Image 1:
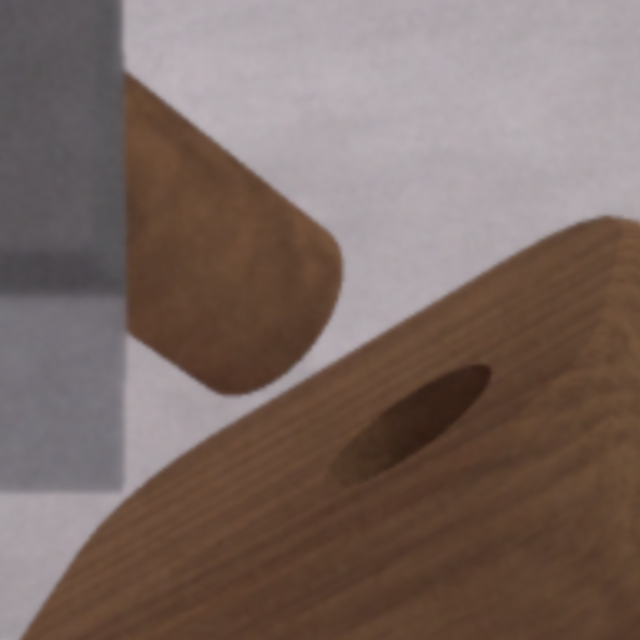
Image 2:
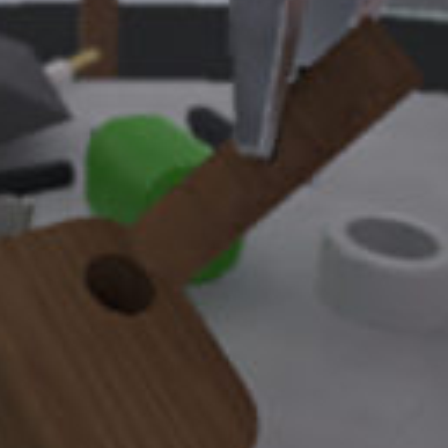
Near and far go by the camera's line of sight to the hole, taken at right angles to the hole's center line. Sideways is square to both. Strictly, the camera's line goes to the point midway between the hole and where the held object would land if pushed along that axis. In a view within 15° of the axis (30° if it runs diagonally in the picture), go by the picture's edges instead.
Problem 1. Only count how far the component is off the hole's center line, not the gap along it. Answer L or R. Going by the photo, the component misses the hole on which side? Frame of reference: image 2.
R

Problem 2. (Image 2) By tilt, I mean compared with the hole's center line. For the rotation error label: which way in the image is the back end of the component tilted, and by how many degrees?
Right, 17°

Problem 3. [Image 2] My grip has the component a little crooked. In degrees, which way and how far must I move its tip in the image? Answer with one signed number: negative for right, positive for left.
-17°

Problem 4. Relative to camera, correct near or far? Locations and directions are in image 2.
Far

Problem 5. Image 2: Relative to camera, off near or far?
Near

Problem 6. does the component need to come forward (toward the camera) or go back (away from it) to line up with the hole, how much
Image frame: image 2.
back, 1.5 mm

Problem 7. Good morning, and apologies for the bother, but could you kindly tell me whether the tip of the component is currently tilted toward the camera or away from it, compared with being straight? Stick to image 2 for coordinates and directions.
Toward

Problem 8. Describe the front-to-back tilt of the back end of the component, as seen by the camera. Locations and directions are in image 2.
Leaning away from the camera

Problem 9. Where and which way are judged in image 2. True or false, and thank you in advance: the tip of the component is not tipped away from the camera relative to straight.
True
